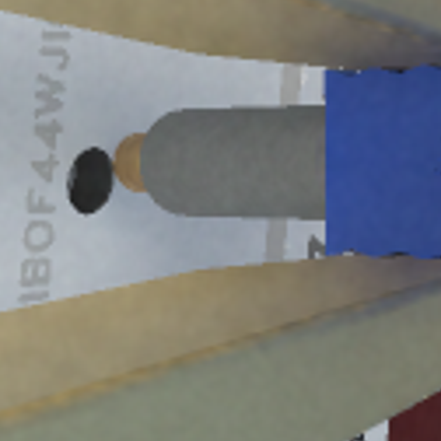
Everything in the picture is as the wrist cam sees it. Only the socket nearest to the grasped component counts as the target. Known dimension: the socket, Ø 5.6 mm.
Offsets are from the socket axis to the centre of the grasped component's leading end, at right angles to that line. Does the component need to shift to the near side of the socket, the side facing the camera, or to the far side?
near

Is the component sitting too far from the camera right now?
Yes

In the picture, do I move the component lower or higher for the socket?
Move it lower in the picture.

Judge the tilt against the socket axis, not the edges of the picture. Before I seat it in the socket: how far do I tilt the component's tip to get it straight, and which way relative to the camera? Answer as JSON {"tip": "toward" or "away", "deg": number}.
{"tip": "toward", "deg": 19}

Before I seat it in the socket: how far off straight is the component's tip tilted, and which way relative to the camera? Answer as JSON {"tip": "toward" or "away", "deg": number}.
{"tip": "away", "deg": 19}

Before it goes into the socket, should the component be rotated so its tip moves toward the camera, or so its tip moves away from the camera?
It should be rotated so its tip moves toward the camera.

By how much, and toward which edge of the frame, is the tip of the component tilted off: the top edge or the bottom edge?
5° toward the bottom edge

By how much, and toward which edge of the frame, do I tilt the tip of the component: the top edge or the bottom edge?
5° toward the top edge
